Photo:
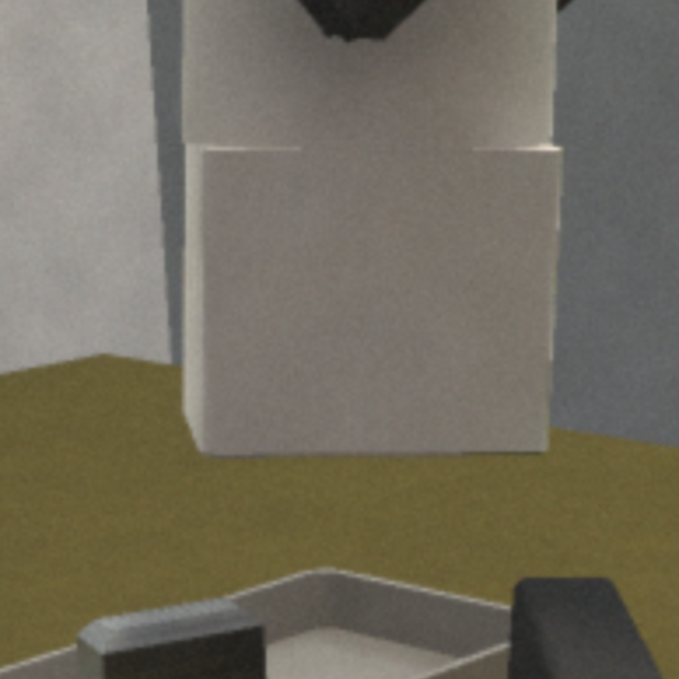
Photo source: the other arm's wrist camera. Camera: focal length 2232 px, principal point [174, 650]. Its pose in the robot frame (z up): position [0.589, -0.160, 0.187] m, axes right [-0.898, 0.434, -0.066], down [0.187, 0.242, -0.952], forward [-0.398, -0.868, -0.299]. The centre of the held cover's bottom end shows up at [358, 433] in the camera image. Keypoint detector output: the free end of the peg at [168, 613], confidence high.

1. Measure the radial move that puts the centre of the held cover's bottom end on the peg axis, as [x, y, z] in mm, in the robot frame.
[15.0, -0.5, 0.0]
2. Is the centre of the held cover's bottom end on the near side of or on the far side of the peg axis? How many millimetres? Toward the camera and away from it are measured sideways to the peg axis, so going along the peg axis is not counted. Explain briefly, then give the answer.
Bottom at [358, 433], peg at [168, 613]
Gap along the axis ≈ 10.3 mm
Pushed straight on, it lands at [364, 577]
Its miss has a component of 25.6 px to the far side
Scale that way ≈ 4.03 px/mm
Offset = 25.6 / 4.03 = 6.4 mm
Answer: 6.4 mm to the far side
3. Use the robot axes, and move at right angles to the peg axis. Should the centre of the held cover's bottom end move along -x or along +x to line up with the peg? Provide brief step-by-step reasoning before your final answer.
Move right ≈ -13.6 mm, along [-0.89, 0.46, 0.00]
Move to the far side ≈ -6.4 mm, along [-0.46, -0.89, 0.00]
x: -13.6 × -0.89 + -6.4 × -0.46 = 15.0 mm
Answer: +x
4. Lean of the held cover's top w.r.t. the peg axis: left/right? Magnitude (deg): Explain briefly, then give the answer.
Bottom at [358, 433]
20 mm back along its center line: [366, 135]
If it were straight, that would be at [345, 136]
The difference has a component of 21.3 px right
At about 15.17 px/mm, that's 21.3 / 15.17 = 1.4 mm
Its top leans asin(1.4 / 20) = 4° that way, so its bottom points left
Answer: 4° right
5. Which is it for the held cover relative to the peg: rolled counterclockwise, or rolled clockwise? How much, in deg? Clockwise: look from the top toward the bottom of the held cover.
18° clockwise
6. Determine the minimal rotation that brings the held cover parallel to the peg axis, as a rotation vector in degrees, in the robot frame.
[1, 4, 0]
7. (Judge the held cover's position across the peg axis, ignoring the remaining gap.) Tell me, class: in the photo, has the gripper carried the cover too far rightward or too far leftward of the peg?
It has carried it too far rightward.
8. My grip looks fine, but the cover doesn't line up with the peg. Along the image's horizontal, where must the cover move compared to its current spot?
To the left of it.
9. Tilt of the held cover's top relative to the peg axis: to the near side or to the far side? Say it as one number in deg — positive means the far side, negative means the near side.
+1
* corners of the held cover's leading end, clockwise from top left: [182, 412], [498, 410], [551, 456], [200, 459]
